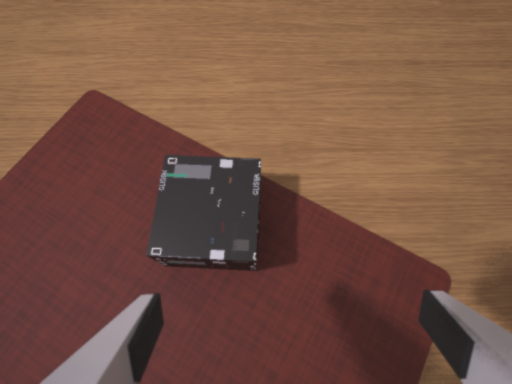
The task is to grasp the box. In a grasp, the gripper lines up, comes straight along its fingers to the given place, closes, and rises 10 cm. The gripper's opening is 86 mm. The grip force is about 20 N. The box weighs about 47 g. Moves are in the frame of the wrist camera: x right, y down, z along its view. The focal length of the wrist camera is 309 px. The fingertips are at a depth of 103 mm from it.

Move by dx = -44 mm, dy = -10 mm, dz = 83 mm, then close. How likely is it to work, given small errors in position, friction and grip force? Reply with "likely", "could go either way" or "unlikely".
could go either way

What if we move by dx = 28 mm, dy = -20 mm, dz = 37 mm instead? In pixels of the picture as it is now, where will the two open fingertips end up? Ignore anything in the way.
(247, 234) and (436, 231)

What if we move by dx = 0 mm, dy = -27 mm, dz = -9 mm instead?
(154, 229) and (435, 225)

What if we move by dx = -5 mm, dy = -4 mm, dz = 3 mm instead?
(150, 294) and (401, 291)
